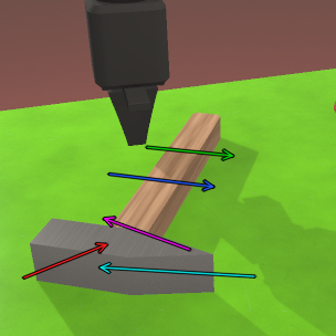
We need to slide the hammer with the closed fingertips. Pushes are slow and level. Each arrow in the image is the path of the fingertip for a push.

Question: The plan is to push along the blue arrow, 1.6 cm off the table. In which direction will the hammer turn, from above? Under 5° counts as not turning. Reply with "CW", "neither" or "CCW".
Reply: CW
